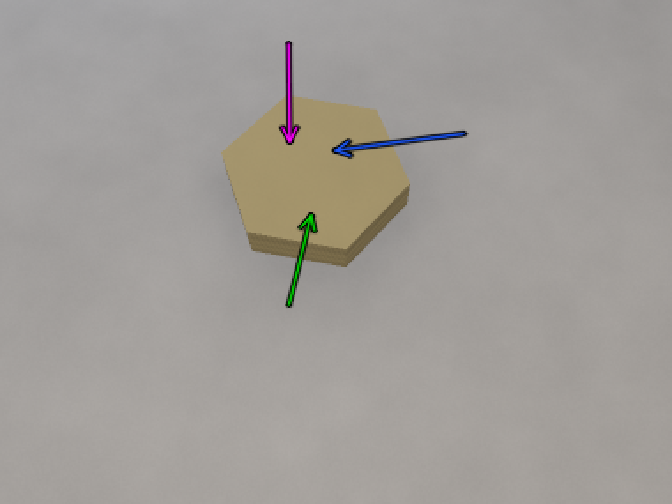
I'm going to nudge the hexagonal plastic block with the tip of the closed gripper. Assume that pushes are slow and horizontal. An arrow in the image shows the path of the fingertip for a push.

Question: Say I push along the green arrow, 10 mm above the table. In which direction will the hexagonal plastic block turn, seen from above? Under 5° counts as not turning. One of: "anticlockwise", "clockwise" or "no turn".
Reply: no turn
